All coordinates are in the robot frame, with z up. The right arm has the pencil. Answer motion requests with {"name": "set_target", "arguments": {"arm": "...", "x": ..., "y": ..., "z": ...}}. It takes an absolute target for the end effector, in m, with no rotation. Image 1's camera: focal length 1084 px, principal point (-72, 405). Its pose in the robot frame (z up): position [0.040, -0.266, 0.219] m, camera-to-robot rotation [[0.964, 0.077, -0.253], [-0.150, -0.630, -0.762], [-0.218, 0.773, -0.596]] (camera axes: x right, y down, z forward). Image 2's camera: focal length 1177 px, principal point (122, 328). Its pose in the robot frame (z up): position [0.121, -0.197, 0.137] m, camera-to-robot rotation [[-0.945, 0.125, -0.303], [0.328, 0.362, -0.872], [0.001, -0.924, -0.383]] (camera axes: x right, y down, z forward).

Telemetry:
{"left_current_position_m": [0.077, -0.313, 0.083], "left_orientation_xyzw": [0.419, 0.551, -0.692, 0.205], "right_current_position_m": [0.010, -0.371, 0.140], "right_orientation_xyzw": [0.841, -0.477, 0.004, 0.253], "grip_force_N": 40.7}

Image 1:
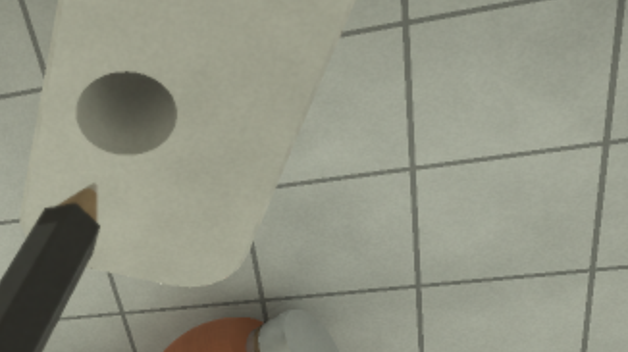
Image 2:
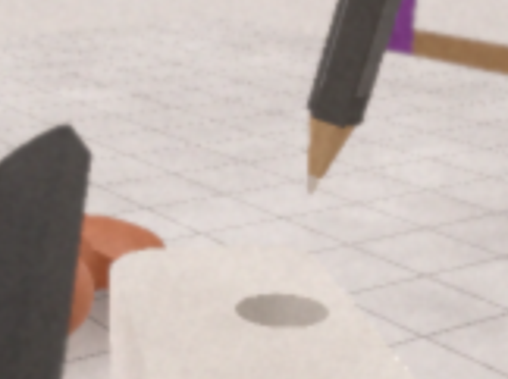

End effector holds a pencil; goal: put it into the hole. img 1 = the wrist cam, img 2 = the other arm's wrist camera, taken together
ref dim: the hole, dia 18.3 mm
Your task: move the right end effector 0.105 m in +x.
{"name": "set_target", "arguments": {"arm": "right", "x": 0.115, "y": -0.371, "z": 0.140}}

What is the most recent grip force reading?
40.7 N
